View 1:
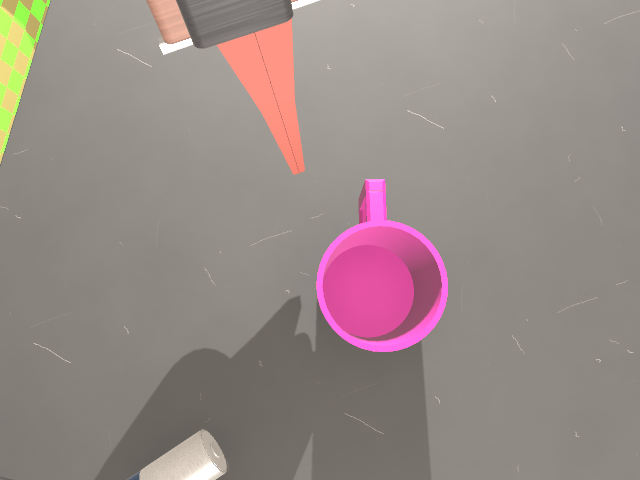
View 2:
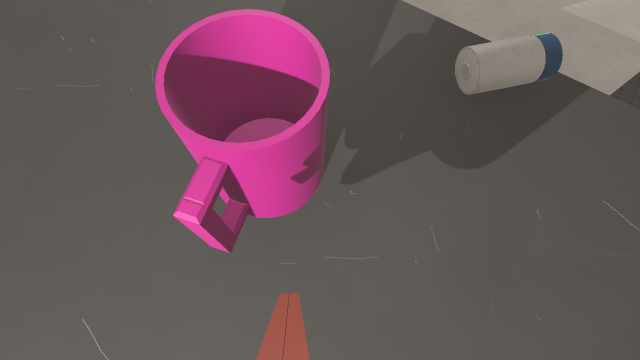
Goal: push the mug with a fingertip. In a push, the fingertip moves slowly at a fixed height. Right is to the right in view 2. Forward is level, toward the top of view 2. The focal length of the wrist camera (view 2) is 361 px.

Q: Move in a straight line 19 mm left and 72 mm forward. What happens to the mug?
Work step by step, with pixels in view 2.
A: The push goes from (289, 296) to (256, 150).
In view 2, it goes mostly up.
The center of mass is at (255, 143). Projected to the push's height, it's at (252, 132).
The push's line passes through the center of mass.
Pushing up, through the center of mass, slides it with almost no turn.
Answer: It slides along with almost no turn.
